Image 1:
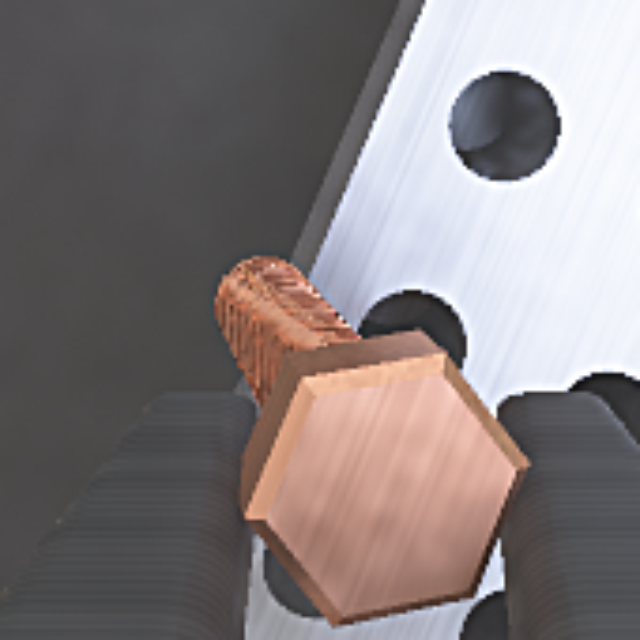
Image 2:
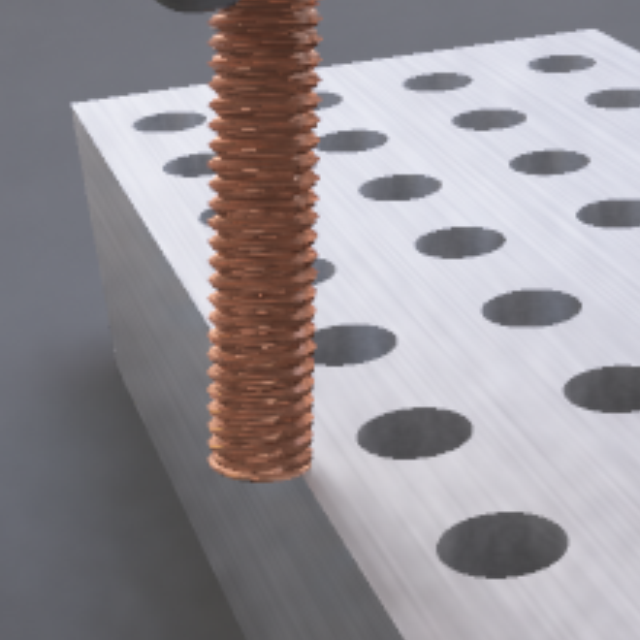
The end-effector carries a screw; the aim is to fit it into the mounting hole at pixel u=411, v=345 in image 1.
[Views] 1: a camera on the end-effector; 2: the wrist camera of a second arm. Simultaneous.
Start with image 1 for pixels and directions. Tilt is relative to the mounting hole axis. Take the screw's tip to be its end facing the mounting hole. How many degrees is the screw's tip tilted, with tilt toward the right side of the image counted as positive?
-9°
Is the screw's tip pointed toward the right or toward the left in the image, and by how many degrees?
Toward the left, 9°
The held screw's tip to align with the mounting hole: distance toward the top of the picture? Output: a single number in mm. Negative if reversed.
-4
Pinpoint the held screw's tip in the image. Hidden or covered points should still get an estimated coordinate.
(263, 303)
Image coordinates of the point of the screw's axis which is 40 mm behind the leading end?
(360, 446)
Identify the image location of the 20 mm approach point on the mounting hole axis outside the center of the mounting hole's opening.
(431, 412)
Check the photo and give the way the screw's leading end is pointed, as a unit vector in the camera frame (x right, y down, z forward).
[-0.21, -0.04, 0.98]
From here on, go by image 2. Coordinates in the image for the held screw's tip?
(260, 465)
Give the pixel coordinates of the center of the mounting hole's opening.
(414, 432)
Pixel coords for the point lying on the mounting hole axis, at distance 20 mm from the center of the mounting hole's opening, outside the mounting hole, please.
(392, 188)
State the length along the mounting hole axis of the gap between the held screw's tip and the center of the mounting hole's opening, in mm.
1 mm
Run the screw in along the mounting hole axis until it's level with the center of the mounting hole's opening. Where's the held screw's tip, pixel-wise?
(261, 473)
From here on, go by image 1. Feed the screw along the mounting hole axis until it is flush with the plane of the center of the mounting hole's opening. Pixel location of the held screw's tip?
(263, 301)
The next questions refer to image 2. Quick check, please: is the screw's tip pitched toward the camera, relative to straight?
Yes
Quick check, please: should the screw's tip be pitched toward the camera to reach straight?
No
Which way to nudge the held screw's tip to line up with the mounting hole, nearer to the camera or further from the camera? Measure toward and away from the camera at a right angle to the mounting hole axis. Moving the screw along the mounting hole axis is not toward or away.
further
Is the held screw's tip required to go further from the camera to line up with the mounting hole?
yes
